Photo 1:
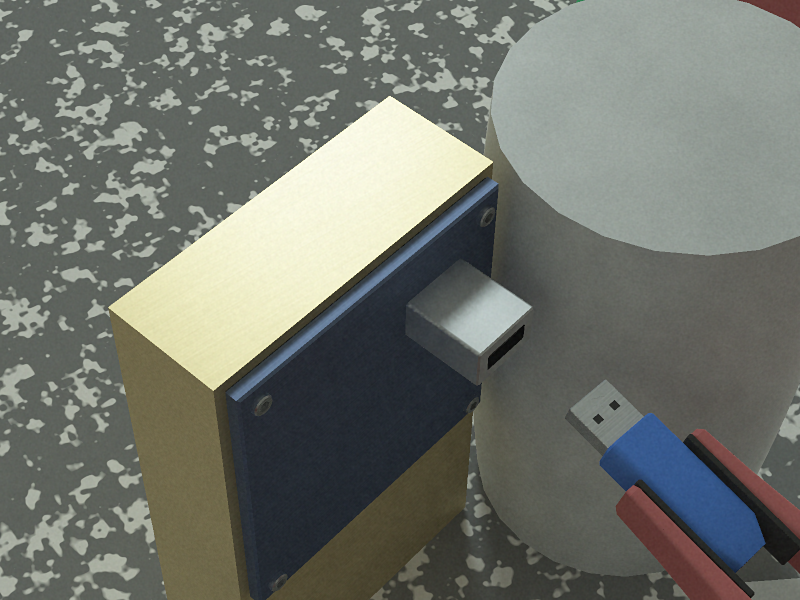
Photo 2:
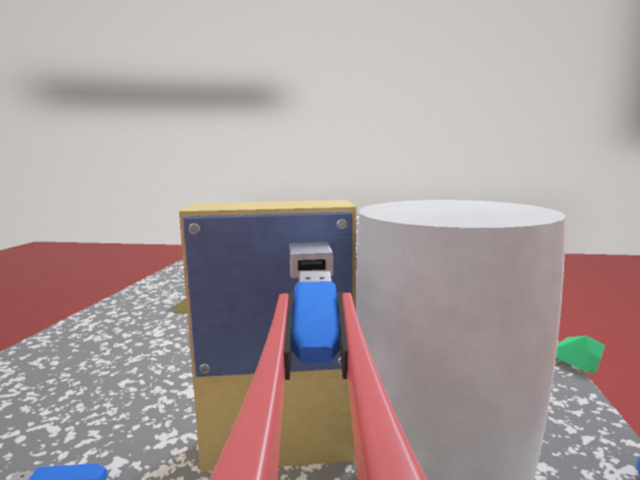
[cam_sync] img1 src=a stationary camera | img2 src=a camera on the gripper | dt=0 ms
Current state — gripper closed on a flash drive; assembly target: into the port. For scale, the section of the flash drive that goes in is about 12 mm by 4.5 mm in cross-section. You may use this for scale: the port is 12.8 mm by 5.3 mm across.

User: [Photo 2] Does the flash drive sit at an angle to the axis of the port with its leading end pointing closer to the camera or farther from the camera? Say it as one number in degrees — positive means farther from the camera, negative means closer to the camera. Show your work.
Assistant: If it were straight, the flash drive would be seen about 17° from end-on
It's seen about 29° from end-on
Its rear end leans 29 - 17 = 12° farther from the camera, so its leading end points closer to the camera
So: -12
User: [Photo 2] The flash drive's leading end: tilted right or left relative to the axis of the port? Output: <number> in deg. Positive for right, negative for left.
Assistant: 6
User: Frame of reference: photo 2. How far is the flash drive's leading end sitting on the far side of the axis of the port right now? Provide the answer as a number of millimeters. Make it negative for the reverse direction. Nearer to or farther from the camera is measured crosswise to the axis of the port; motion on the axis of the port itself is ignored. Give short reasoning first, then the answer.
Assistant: Photo 2: leading end at [315, 276], port at [311, 265]
Photo 1: leading end at [585, 398], port at [506, 347]
Let g be the gap along the axis, d the offset away from photo 2's camera, and s the offset to the right in photo 2
s ≈ 0.3 mm
In photo 2 it looks 4.6 mm out along the axis: 0.26 g + 0.96 d = 4.6
In photo 1 it looks 20.4 mm out along the axis: 0.94 g + 0.33 d + 0.13 s = 20.4
Solving: g = 22.1 mm, d = -1.2 mm
So: -1.2
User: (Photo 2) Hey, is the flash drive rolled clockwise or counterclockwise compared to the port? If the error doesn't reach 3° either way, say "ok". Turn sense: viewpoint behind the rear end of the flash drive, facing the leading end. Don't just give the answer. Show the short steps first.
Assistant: Across its leading end, its midline runs from [300, 276] to [330, 275]
Matched to the port, that would run from [300, 276] to [330, 275]
So it's rolled about 0°
So: ok
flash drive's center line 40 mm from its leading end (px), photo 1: [719, 531]
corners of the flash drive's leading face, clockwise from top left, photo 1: [569, 409], [606, 378], [600, 387], [563, 418]
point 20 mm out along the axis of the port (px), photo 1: [576, 396]
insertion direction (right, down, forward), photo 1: [-0.74, -0.52, 0.42]
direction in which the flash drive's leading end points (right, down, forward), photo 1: [-0.68, -0.69, 0.27]
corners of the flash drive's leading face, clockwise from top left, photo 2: [299, 271], [330, 270], [330, 280], [300, 281]
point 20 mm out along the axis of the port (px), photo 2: [314, 277]
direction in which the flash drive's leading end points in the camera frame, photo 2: [-0.02, -0.41, 0.91]
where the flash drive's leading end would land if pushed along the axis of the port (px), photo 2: [311, 262]
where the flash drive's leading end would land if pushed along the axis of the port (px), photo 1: [506, 343]
